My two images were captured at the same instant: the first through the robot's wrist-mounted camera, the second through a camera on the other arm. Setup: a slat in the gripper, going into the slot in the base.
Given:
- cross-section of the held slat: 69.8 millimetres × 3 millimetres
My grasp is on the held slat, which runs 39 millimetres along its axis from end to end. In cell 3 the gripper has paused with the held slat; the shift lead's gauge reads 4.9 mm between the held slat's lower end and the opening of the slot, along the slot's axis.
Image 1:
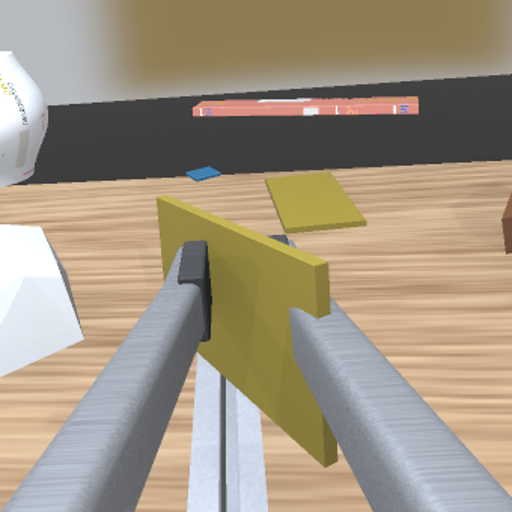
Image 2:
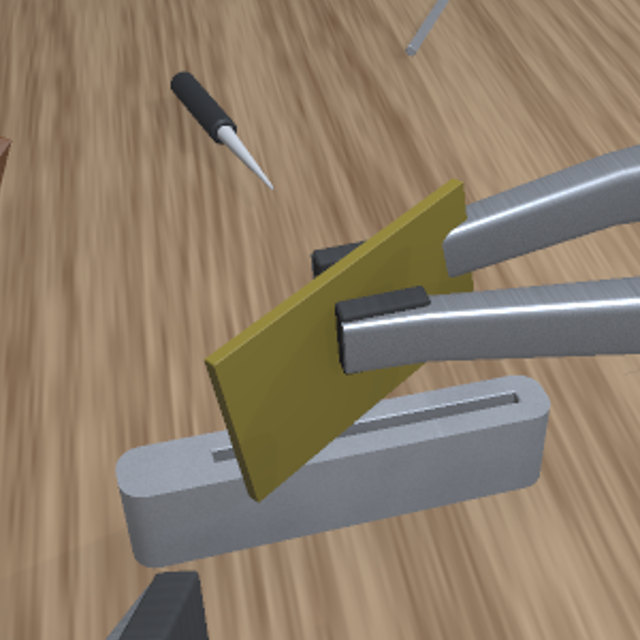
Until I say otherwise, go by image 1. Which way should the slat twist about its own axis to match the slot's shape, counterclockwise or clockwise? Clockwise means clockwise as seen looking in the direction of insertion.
clockwise
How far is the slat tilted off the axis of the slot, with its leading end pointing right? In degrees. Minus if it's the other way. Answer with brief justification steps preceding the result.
Leading end at (234, 379)
30 mm back along its center line: (224, 257)
If it were straight, that would be at (223, 265)
The difference has a component of 2.2 px right
At about 4.47 px/mm, that's 2.2 / 4.47 = 0.5 mm
Its rear end leans asin(0.5 / 30) = 1° that way, so its leading end points left
So: -1
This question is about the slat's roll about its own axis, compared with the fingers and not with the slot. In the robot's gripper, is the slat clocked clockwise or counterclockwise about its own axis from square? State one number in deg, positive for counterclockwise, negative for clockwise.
30
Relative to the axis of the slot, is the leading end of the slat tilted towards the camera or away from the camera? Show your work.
If it were straight, the slat would be seen about 51° from end-on
It's seen about 59° from end-on
Its rear end leans 59 - 51 = 8° away from the camera, so its leading end points towards the camera
So: towards
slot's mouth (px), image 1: (228, 395)
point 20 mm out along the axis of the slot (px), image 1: (221, 323)
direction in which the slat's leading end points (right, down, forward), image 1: [0.08, 0.99, 0.15]
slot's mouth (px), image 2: (370, 425)
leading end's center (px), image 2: (370, 402)
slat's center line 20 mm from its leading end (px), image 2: (357, 334)
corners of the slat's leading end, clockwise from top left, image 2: (249, 497), (467, 316), (476, 320), (258, 503)
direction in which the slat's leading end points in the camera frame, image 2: [0.12, 0.72, 0.68]
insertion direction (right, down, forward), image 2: [-0.02, 0.75, 0.66]
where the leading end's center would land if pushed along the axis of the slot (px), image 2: (370, 419)
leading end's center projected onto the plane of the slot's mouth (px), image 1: (235, 396)
